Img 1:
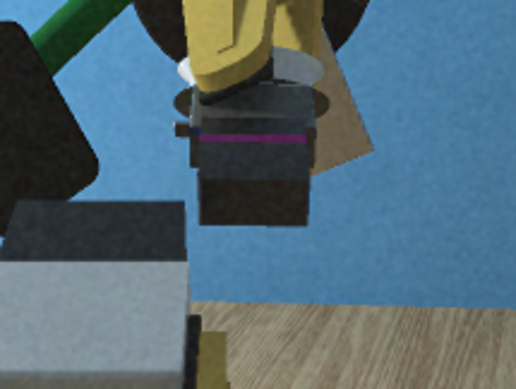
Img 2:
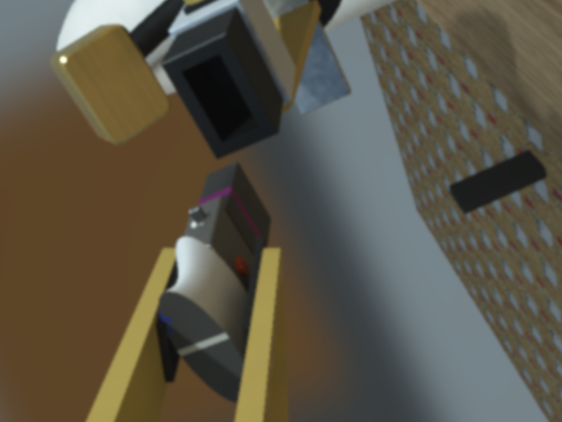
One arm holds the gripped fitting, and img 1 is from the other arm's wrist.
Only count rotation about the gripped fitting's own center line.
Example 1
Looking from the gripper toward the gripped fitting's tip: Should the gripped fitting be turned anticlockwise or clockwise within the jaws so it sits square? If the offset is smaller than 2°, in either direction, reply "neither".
Clockwise
